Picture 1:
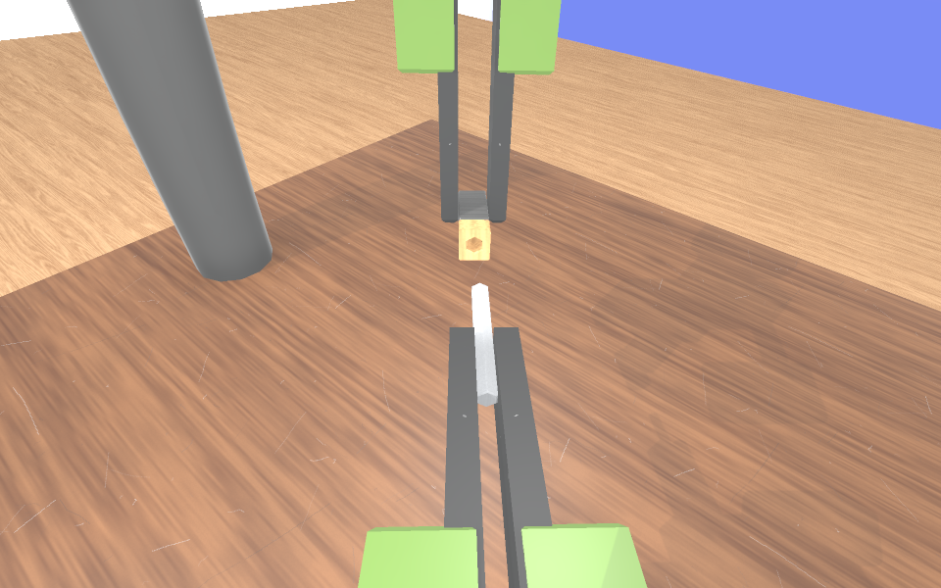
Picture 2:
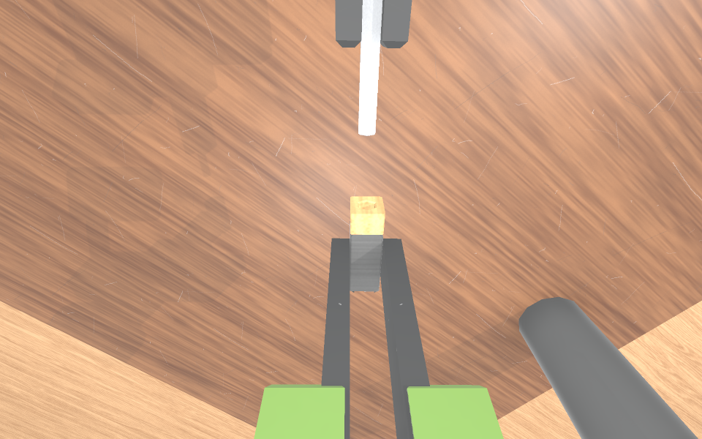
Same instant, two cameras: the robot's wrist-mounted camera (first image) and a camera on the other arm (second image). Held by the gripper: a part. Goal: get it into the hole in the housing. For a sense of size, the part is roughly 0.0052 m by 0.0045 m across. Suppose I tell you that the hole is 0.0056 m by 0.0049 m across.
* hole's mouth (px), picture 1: (474, 245)
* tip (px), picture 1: (479, 289)
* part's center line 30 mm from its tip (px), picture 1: (484, 369)
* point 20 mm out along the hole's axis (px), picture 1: (476, 282)
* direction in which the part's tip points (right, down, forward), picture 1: [-0.02, -0.61, 0.79]
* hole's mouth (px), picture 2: (367, 204)
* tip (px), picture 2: (366, 133)
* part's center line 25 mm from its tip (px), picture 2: (370, 25)
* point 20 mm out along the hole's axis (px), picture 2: (369, 140)
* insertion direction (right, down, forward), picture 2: [-0.01, 0.85, 0.52]
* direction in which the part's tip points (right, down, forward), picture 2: [-0.01, 0.85, 0.52]
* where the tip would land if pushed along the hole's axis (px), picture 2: (364, 202)
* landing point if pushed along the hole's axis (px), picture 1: (476, 250)
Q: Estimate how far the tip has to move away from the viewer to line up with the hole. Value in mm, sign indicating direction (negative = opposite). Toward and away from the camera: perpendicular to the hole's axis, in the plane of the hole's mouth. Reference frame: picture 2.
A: -1.6
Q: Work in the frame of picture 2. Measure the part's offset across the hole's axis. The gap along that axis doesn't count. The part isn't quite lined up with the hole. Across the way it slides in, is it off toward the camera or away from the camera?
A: away
